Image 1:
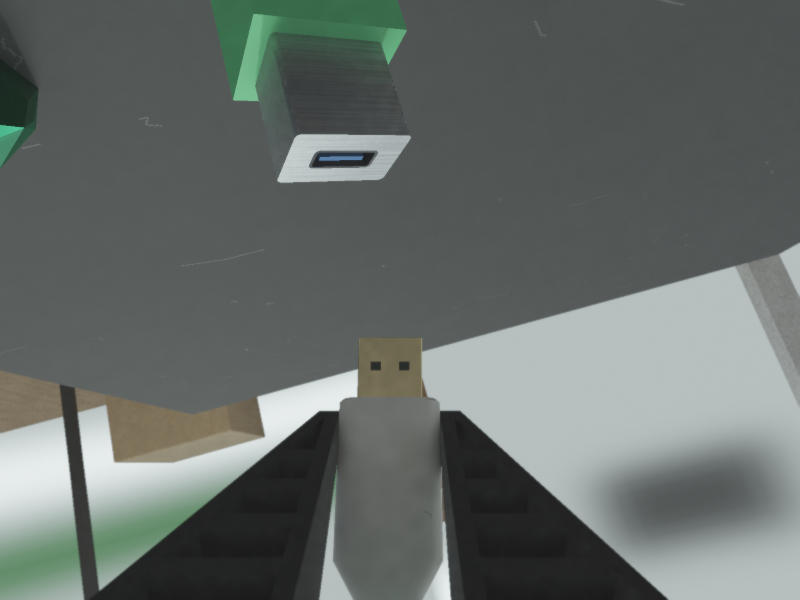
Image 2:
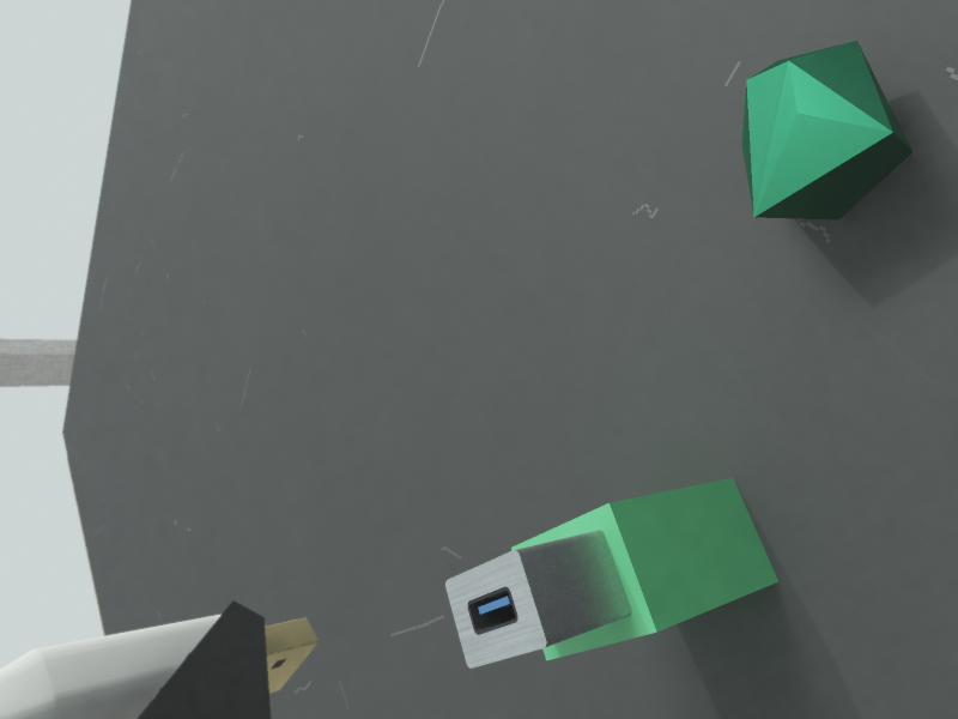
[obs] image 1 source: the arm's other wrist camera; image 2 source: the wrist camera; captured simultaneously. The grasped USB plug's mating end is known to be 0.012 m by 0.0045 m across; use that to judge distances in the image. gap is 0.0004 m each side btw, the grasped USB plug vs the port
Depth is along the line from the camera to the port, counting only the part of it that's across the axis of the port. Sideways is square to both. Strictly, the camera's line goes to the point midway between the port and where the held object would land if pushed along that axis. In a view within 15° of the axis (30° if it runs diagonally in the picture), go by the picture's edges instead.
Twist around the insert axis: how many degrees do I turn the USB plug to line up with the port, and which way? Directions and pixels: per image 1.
24°, clockwise

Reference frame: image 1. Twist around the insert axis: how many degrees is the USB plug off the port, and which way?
24°, counterclockwise

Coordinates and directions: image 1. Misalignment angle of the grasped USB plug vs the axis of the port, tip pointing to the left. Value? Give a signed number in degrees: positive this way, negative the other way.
-15

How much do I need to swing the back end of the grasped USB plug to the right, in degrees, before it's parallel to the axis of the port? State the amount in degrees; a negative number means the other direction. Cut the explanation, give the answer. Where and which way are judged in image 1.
15

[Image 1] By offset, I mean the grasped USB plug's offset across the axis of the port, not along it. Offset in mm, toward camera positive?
-2.5 mm

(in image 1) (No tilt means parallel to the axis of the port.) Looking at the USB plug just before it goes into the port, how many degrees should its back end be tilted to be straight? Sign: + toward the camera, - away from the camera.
-8°

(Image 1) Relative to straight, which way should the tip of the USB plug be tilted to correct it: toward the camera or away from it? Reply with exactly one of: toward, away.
toward

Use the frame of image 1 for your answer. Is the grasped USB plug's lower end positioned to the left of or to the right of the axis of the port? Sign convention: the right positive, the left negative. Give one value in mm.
-0.6
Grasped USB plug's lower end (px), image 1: (390,340)
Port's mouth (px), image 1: (343,159)
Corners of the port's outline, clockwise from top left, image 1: (318,152), (375,152), (367,165), (311,166)
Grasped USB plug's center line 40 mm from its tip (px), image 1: (388,568)
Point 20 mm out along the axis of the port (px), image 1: (367,246)
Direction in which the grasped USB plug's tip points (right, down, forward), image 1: [0.00, -0.92, 0.39]
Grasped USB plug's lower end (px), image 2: (293,653)
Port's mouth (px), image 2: (491,611)
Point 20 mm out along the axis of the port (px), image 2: (402,638)
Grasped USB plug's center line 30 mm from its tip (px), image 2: (96,706)
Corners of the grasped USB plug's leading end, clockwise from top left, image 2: (307,616), (320,641), (280,690), (267,665)
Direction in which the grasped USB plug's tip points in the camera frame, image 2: [0.56, 0.14, 0.81]
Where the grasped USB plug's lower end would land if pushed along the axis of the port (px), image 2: (485,598)
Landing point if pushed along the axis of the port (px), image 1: (342,165)

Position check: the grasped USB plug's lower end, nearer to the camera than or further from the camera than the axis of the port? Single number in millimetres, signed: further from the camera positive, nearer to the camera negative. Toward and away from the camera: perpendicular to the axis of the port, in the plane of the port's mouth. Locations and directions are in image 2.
0.7

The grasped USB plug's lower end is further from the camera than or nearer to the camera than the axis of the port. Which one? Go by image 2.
Further
